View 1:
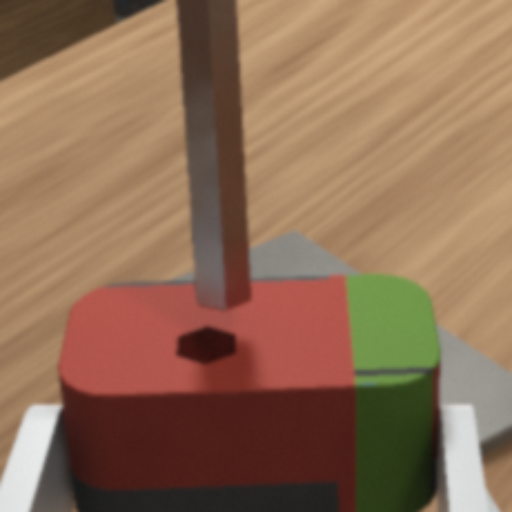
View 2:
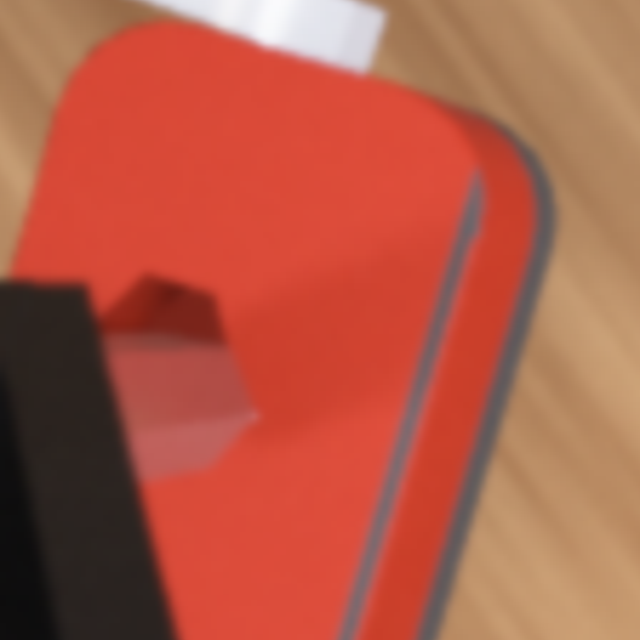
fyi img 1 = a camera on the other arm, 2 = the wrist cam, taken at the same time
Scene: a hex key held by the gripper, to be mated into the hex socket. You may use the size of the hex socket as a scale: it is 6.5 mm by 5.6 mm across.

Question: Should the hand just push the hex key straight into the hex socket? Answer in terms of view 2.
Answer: No. Tilt the hex key's rear end 6° away from the viewer, pivoting on its tip. Twist it 6° clockwise, as seen from its rear end. Move the hex key 2.4 mm toward the top of the picture and 2.1 mm away from the viewer. Then guide it straight in.

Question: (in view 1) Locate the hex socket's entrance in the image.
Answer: [206, 344]

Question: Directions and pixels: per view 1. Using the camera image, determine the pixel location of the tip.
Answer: [223, 298]

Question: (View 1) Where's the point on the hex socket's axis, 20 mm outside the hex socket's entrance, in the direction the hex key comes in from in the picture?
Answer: [194, 158]

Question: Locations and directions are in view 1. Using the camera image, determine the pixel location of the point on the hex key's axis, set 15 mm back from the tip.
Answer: [215, 152]

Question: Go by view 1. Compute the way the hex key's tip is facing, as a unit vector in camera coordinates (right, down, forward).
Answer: [0.02, 0.93, 0.37]

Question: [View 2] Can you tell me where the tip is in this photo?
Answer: [187, 400]

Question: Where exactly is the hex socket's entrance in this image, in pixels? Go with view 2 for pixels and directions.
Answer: [162, 344]

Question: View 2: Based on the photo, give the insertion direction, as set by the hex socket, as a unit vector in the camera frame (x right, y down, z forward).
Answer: [0.10, -0.07, 0.99]

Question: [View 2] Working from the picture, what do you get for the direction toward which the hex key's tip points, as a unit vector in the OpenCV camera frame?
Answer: [0.00, -0.09, 1.00]

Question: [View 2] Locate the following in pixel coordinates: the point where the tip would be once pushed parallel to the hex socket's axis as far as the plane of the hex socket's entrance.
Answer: [211, 400]

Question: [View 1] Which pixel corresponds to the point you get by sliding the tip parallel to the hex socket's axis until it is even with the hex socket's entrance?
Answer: [225, 328]

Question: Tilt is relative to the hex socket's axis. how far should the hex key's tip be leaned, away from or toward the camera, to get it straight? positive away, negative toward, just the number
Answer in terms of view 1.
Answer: +6°

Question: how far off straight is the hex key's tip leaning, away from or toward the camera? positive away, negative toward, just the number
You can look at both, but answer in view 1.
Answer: -6°
